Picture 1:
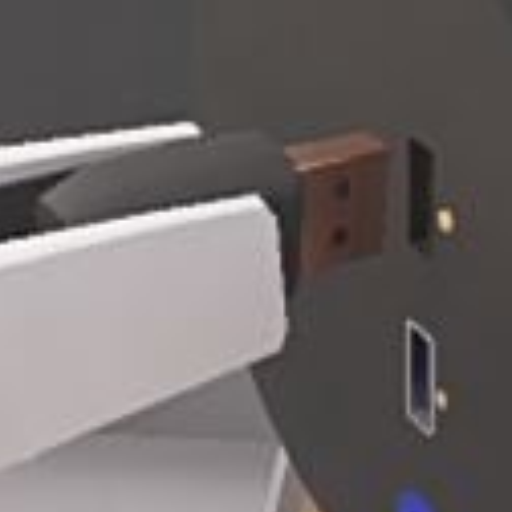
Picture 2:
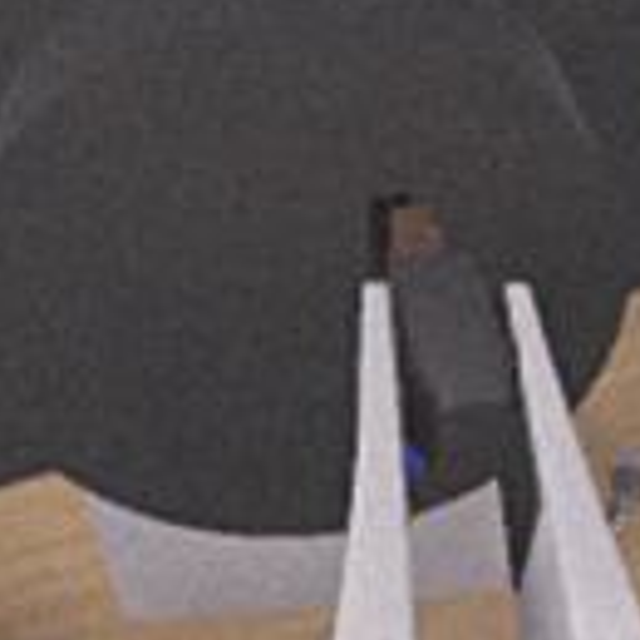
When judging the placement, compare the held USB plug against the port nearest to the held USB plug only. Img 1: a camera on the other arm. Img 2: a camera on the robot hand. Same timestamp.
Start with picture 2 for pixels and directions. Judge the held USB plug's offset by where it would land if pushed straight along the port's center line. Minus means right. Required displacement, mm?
1.9 mm
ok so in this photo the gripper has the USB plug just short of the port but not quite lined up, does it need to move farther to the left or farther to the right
farther to the left
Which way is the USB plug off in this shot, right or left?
It's off to the right.
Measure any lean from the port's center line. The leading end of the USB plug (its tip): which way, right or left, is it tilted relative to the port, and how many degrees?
Left, 4.2°
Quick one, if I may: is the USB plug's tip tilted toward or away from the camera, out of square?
Away
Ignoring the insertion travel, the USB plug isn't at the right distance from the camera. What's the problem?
It's too close to the camera.
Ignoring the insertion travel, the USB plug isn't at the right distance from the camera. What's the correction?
Move it farther from the camera.
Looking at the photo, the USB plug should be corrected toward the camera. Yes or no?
No
